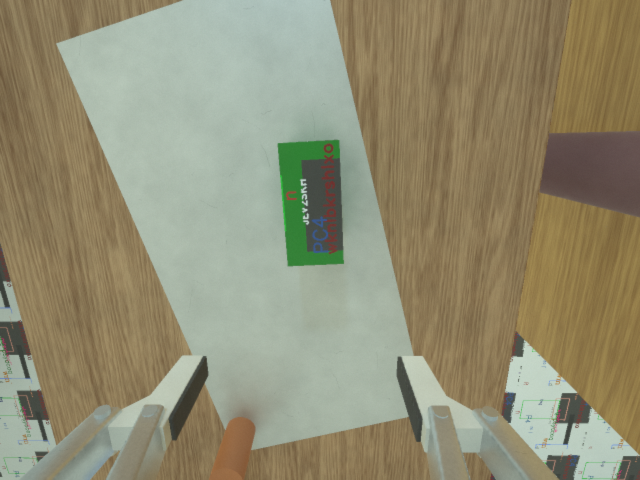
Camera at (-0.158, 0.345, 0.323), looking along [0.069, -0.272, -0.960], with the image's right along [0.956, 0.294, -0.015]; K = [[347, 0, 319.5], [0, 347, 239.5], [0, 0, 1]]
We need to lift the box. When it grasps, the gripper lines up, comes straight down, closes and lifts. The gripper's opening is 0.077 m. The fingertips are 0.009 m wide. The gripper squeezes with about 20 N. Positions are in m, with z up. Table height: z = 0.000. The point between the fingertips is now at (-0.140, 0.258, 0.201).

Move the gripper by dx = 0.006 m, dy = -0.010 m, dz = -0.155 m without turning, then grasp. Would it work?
No.

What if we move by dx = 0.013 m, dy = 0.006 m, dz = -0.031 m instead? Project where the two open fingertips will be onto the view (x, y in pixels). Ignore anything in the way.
(256, 323) and (414, 322)

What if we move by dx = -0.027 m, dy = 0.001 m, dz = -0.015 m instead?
(160, 327) and (333, 327)

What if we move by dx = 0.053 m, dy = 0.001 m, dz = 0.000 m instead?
(331, 397) and (516, 397)

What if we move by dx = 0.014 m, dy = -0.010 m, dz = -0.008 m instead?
(241, 381) and (415, 381)
